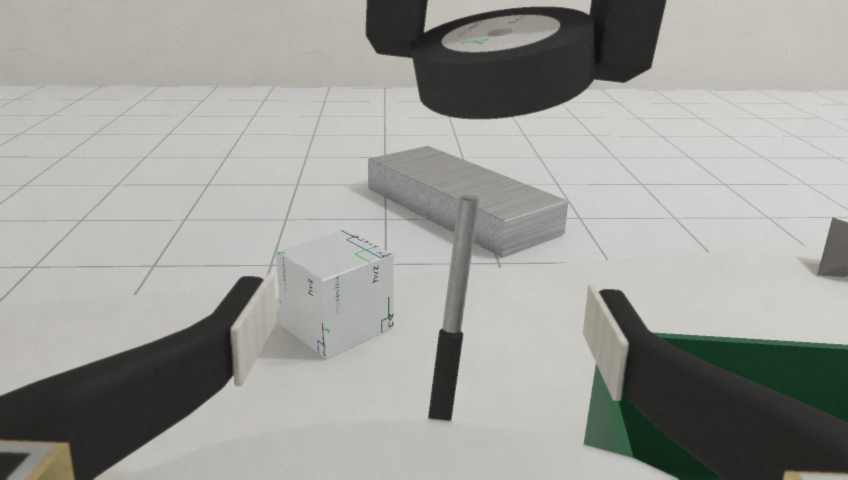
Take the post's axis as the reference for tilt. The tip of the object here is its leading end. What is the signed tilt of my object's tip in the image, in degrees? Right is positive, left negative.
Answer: 14°
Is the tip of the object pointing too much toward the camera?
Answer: No
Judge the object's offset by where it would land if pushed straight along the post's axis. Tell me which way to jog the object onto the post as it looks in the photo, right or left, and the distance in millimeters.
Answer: Left, 4.4 millimeters
